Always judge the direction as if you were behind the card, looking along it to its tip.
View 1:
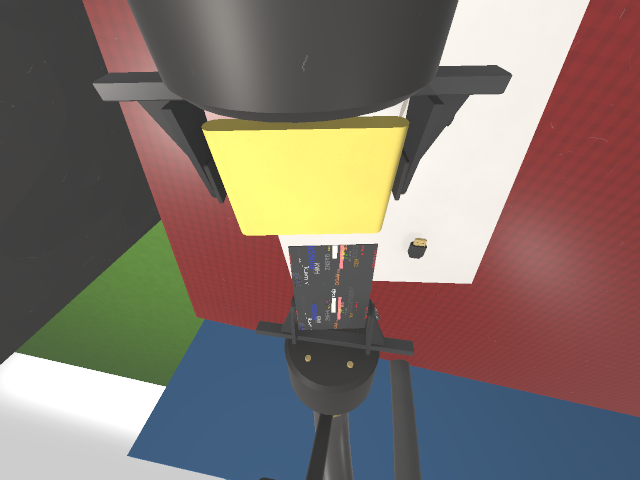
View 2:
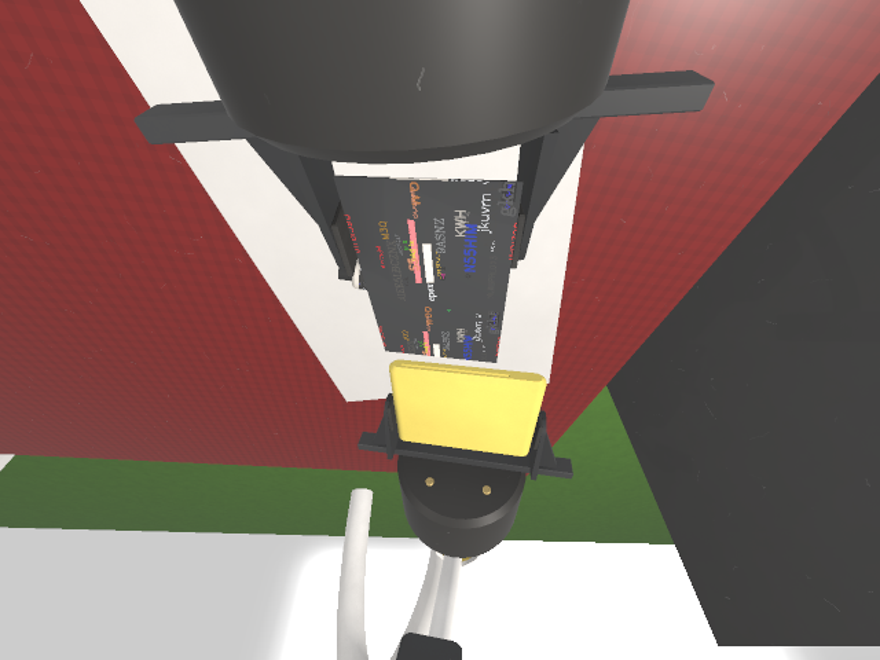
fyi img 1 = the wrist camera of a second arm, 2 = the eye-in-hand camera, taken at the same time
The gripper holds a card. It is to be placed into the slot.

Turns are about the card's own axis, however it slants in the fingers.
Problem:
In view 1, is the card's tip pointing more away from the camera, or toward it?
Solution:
toward
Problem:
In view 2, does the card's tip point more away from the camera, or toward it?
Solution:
away
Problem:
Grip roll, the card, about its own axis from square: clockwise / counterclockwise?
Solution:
clockwise
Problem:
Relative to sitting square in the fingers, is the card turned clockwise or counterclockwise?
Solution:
clockwise
